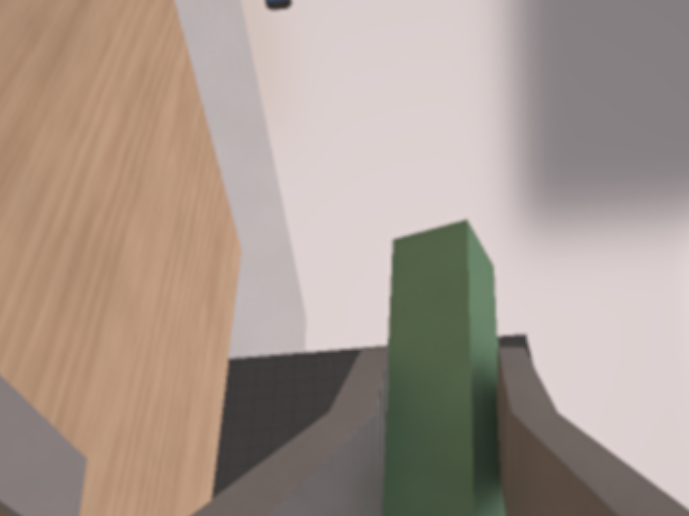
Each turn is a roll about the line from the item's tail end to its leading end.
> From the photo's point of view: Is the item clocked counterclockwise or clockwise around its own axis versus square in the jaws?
Counterclockwise
